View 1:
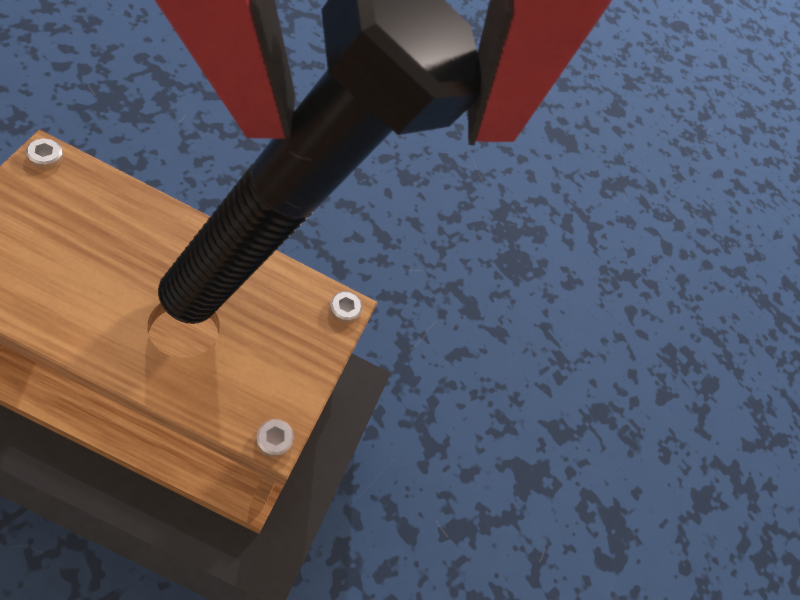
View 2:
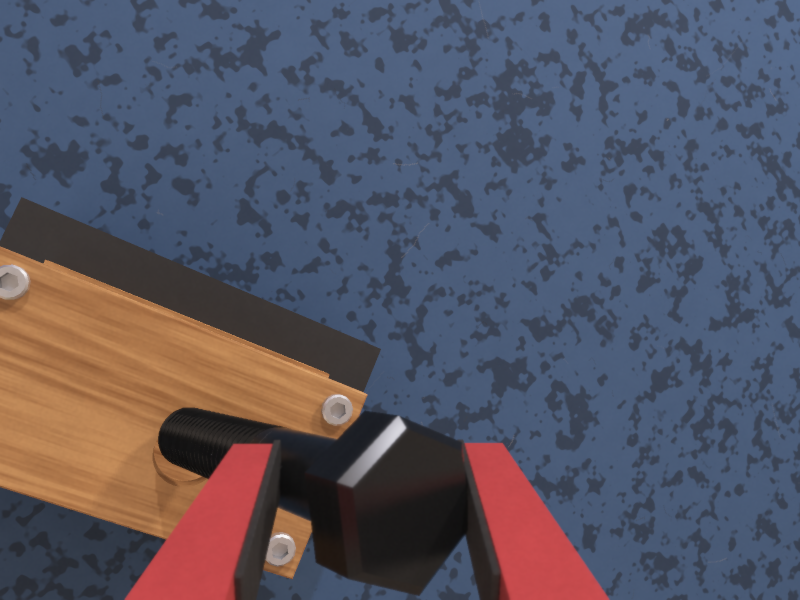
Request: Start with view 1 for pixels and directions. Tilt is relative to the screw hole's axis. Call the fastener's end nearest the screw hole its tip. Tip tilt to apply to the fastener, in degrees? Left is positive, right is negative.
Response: -21.1°
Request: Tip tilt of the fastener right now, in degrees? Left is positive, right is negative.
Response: +21.1°
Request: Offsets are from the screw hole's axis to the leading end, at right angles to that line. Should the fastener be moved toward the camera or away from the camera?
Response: toward the camera
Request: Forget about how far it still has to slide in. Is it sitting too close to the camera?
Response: No
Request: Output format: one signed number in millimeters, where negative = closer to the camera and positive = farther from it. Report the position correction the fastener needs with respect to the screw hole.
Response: -4.4
